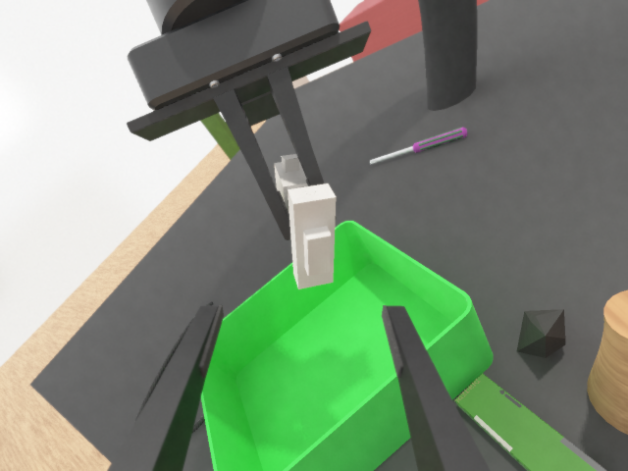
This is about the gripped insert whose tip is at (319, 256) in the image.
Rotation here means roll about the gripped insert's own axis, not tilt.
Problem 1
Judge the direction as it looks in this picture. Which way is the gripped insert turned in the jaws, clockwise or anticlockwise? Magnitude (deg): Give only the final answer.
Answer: 16° clockwise
